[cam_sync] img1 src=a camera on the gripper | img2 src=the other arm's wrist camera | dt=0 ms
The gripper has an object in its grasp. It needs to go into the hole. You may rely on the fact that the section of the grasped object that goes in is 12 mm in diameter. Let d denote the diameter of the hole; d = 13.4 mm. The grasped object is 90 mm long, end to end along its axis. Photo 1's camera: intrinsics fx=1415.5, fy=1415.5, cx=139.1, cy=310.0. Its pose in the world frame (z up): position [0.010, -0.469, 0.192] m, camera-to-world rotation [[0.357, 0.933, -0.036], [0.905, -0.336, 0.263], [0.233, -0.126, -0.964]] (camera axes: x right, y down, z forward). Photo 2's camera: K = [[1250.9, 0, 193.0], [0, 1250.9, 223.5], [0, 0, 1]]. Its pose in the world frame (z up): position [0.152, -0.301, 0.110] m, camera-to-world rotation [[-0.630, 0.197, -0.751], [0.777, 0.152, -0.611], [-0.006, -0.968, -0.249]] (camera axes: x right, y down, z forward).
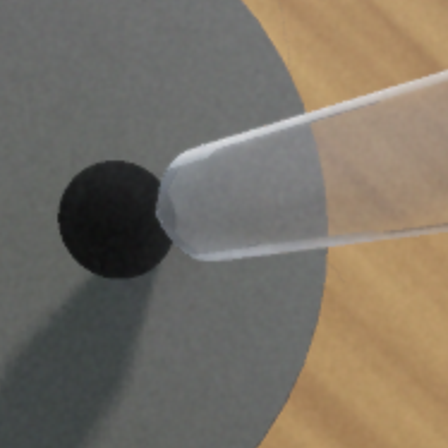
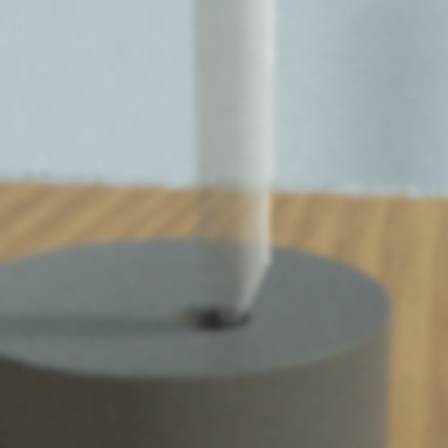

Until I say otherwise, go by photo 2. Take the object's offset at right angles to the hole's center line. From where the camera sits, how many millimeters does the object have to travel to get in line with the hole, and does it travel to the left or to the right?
3.4 mm, to the left
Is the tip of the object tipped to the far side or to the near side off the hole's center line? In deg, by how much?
far side, 11°
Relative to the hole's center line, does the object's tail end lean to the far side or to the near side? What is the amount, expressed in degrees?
near side, 11°
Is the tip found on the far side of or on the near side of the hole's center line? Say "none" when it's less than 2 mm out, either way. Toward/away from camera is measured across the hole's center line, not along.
near side
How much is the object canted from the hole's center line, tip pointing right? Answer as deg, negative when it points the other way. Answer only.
0
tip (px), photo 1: (168, 212)
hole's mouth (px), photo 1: (117, 219)
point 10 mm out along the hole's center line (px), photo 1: (138, 201)
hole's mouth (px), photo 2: (210, 318)
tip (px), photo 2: (231, 318)
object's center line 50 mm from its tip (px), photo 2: (232, 27)
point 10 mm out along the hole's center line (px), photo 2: (210, 261)
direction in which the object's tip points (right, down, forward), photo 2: [0.01, 0.90, 0.43]
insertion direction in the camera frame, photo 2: [0.01, 0.97, 0.25]
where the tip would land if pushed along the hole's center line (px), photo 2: (231, 326)
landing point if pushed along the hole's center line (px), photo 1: (165, 215)
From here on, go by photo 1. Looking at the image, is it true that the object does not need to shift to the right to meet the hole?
Yes
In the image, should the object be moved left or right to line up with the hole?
Left
